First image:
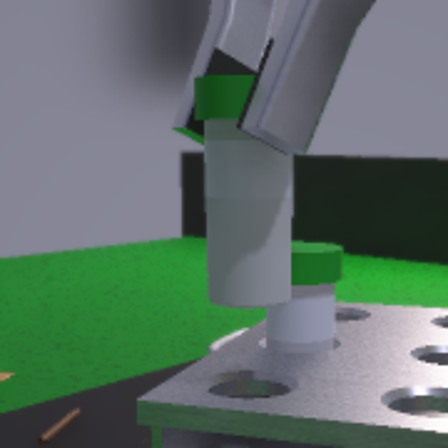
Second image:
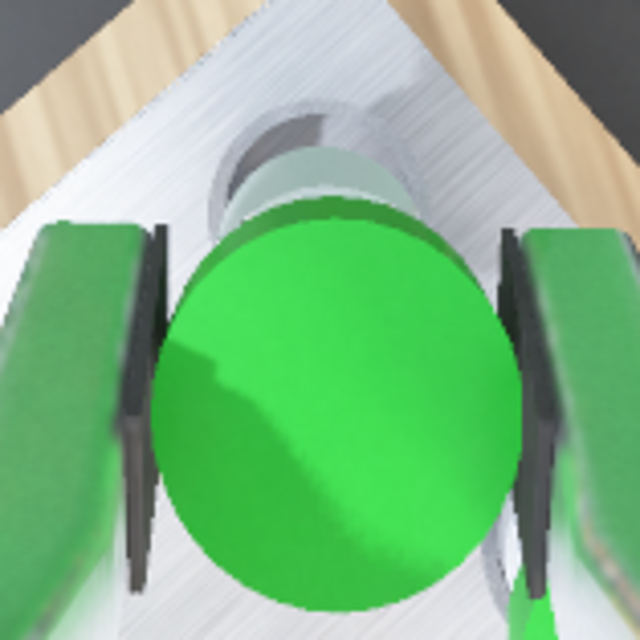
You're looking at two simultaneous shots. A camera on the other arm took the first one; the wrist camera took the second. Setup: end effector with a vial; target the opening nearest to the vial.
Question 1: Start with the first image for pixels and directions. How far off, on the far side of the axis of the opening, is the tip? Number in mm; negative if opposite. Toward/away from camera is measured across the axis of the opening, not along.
0.0

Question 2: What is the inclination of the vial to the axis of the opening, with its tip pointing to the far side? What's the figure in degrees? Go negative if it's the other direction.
0

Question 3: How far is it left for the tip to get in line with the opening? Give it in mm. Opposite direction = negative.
0.1
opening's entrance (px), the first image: (249, 383)
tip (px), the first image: (249, 301)
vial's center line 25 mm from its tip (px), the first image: (248, 202)
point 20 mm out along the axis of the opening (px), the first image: (249, 309)
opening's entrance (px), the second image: (319, 213)
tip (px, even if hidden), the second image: (321, 252)
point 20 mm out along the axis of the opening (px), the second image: (321, 247)
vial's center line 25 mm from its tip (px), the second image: (327, 310)
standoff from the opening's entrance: 22.1 mm
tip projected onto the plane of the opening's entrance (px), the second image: (319, 213)
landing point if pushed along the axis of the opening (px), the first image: (250, 383)
